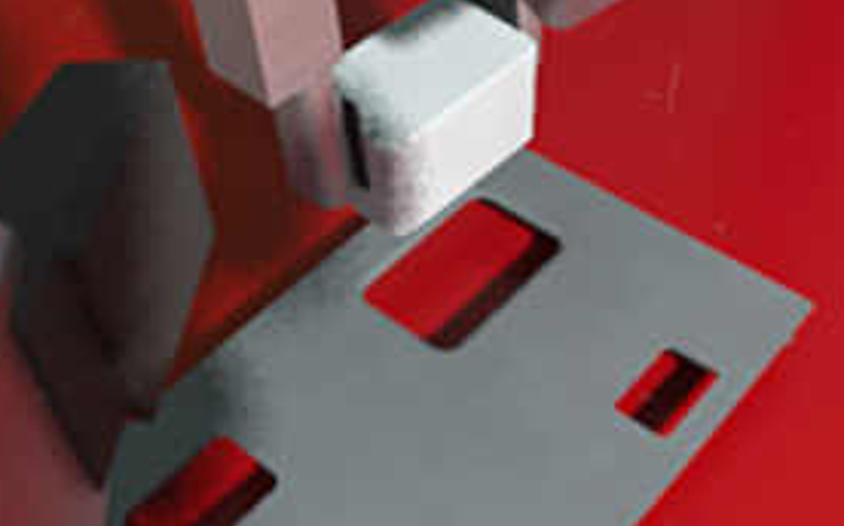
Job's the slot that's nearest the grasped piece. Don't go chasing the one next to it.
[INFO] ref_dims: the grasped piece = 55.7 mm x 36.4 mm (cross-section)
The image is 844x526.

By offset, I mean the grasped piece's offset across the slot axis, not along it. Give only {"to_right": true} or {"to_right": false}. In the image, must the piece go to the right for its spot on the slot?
{"to_right": true}

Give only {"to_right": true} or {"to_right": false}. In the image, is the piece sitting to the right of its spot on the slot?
{"to_right": false}

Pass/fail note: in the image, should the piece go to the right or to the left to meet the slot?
To the right

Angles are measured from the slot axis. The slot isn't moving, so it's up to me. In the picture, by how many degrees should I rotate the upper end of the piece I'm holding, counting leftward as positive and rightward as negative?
2.4°

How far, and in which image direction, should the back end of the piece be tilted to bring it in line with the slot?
2.4° to the left

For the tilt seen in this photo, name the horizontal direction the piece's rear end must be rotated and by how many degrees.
Left, 2.4°

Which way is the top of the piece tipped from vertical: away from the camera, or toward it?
toward

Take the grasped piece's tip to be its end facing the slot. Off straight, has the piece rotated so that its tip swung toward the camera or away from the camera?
Away from the camera

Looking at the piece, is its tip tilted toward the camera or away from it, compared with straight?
away
